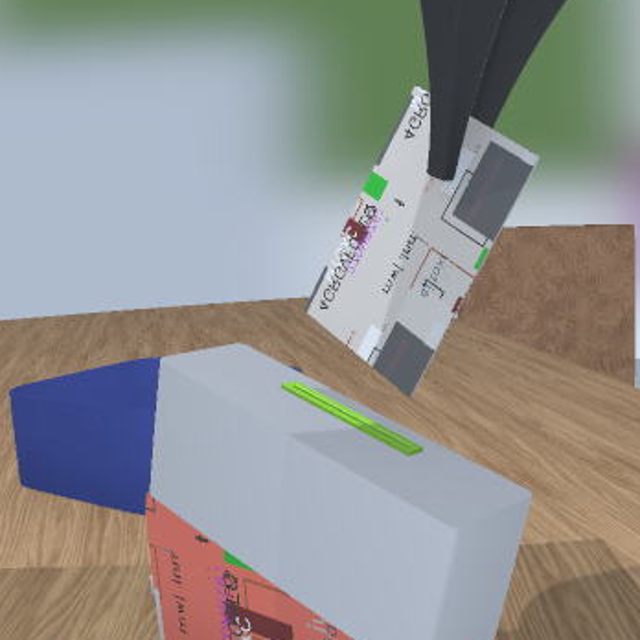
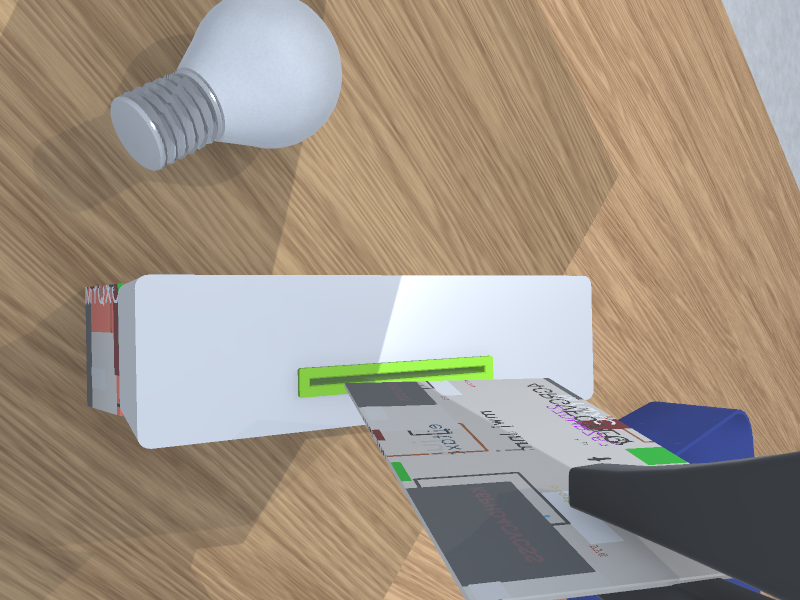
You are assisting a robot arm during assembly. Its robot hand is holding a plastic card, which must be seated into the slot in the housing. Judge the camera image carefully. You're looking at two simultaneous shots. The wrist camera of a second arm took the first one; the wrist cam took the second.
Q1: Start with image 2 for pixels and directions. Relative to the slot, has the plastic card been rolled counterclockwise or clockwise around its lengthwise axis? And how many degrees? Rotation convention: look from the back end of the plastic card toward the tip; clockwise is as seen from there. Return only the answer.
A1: 0°
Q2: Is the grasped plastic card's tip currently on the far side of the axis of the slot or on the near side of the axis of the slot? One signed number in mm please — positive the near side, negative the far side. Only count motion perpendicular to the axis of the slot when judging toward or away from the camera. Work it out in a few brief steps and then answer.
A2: Image 2: tip at (450, 382), slot at (403, 375)
Image 1: tip at (354, 352), slot at (349, 414)
Let g be the gap along the axis, d the offset away from image 2's camera, and s the offset downward in image 2
s ≈ -0.5 mm
In image 2 it looks 11.9 mm out along the axis: 0.47 g + 0.88 d = 11.9
In image 1 it looks 20.5 mm out along the axis: 0.92 g + 0.31 d + 0.23 s = 20.5
Solving: g = 21.8 mm, d = 1.9 mm
So: -1.9
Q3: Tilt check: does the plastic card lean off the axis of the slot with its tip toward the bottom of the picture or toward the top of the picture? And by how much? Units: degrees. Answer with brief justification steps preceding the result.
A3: Tip at (450, 382)
50 mm back along its center line: (542, 464)
If it were straight, that would be at (595, 408)
The difference has a component of 63.7 px toward the bottom of the picture
At about 5.63 px/mm, that's 63.7 / 5.63 = 11.3 mm
Its back end leans asin(11.3 / 50) = 13° that way, so its tip points toward the top of the picture
So: 13° up
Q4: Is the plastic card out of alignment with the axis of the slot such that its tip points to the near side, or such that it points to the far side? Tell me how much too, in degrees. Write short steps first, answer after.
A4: Tip at (450, 382)
50 mm back along its center line: (542, 464)
If it were straight, that would be at (595, 408)
The difference has a component of 35.6 px to the near side
At about 4.25 px/mm, that's 35.6 / 4.25 = 8.4 mm
Its back end leans asin(8.4 / 50) = 10° that way, so its tip points to the far side
So: 10° to the far side
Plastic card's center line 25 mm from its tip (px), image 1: (388, 287)
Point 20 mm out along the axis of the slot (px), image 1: (358, 359)
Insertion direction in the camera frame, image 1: [-0.18, 0.92, 0.36]
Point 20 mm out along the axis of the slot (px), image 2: (440, 382)
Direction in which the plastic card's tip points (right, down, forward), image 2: [-0.25, -0.17, 0.95]
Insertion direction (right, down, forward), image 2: [-0.46, 0.02, 0.89]
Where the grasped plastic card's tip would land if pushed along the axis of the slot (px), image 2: (409, 374)
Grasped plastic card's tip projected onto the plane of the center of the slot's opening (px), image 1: (344, 412)
